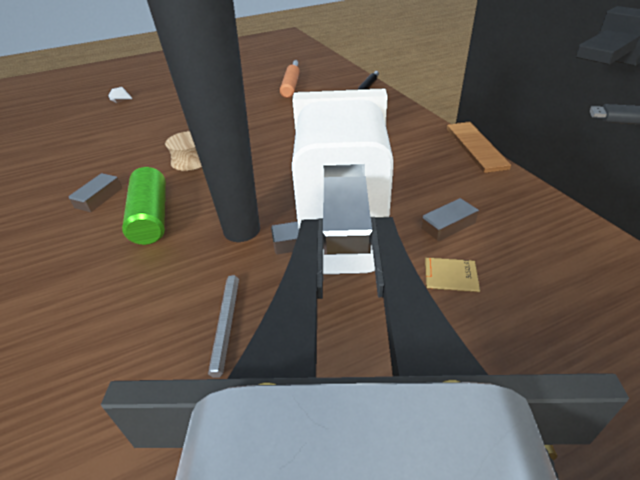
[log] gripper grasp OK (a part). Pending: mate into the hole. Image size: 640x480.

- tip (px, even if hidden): (344, 186)
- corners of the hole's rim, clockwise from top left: (323, 165), (365, 163), (364, 187), (324, 188)

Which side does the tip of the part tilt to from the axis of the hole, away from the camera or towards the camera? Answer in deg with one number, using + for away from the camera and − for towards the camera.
0
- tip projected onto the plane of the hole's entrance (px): (344, 176)
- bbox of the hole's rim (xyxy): [323, 163, 365, 188]
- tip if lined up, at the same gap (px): (344, 186)
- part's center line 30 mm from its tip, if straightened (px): (347, 240)

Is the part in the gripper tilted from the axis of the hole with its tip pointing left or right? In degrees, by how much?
0°
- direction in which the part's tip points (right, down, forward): [0.02, -0.66, 0.75]
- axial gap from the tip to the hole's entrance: 7 mm
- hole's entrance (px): (344, 176)
